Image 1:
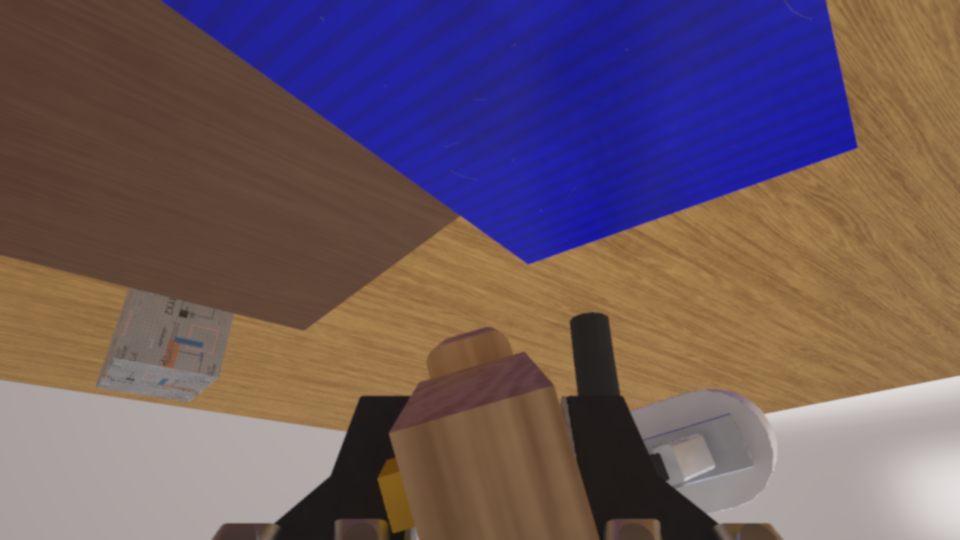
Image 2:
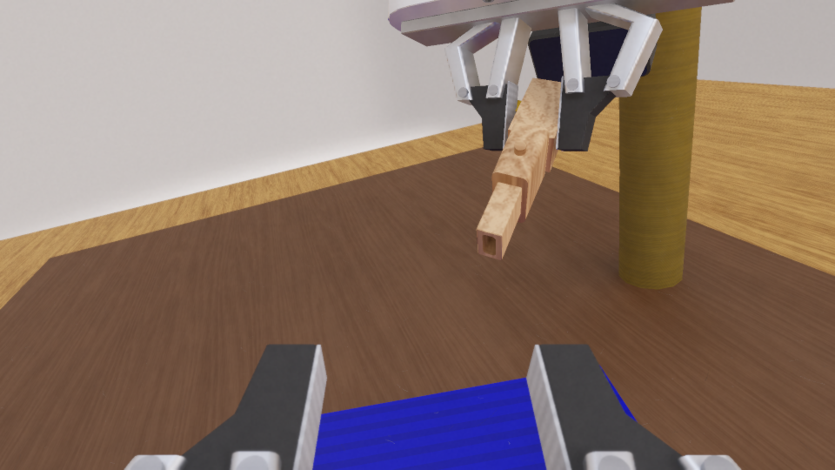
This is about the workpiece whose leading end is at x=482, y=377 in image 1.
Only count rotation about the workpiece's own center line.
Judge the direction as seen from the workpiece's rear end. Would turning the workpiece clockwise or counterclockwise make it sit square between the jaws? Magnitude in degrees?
clockwise, 16°
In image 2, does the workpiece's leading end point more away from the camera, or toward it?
toward
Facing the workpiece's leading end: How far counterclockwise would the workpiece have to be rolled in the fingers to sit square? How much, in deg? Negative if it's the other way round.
16
